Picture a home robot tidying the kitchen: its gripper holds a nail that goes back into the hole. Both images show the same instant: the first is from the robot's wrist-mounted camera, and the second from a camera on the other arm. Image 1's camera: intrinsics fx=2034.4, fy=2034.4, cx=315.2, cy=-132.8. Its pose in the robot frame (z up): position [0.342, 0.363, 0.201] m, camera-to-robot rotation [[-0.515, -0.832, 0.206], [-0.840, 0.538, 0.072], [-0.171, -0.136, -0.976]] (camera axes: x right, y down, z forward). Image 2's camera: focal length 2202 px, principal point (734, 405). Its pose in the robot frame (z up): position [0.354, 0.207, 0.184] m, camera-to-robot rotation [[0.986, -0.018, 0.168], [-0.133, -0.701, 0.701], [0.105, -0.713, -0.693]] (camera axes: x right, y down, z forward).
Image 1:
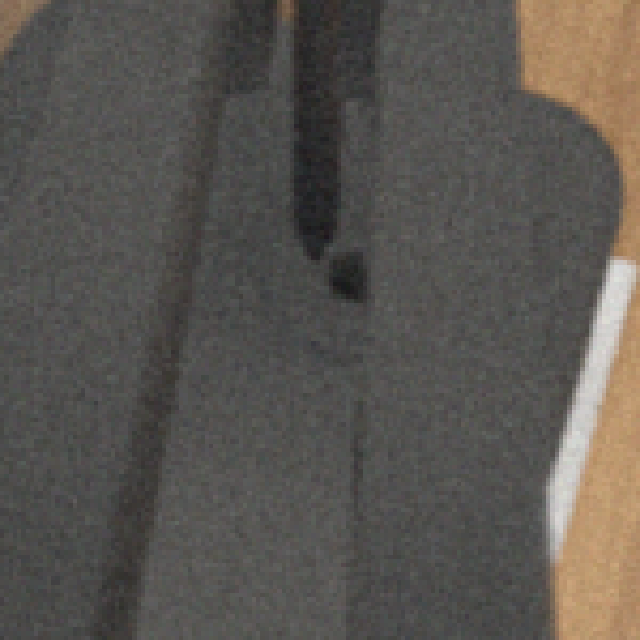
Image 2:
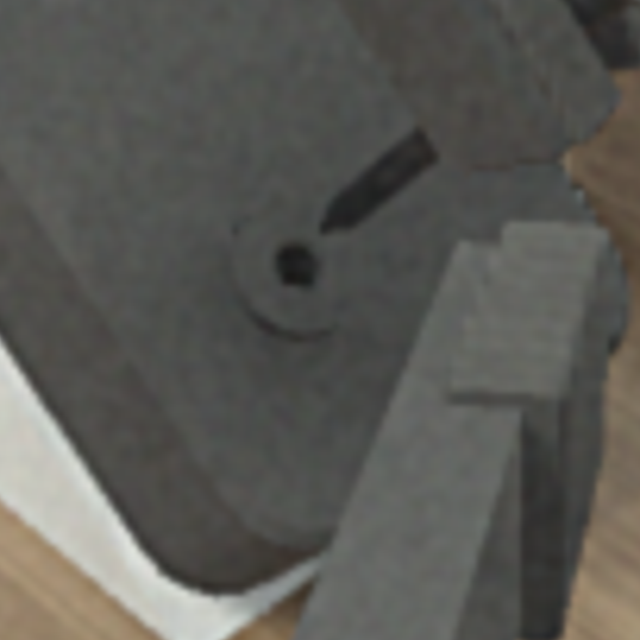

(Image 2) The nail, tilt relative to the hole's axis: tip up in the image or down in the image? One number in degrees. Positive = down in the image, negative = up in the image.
1
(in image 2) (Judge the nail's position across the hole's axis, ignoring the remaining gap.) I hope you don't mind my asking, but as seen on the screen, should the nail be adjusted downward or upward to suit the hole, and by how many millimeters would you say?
Downward, 3 mm
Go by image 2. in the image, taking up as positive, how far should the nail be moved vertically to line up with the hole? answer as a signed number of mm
-3 mm
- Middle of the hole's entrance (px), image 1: (356, 271)
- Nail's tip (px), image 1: (315, 262)
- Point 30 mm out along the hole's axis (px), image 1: (375, 55)
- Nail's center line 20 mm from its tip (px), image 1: (317, 122)
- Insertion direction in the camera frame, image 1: [-0.03, 0.69, 0.72]
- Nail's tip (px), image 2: (321, 231)
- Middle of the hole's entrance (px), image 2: (300, 265)
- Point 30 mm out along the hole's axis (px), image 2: (418, 170)
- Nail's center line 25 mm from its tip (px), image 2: (423, 146)
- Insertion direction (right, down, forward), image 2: [-0.55, 0.26, 0.80]
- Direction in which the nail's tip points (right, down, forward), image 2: [-0.56, 0.27, 0.78]
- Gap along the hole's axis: 2 mm
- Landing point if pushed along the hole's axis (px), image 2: (313, 238)
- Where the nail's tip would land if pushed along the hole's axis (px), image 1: (314, 277)
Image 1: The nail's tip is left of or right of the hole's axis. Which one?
Left
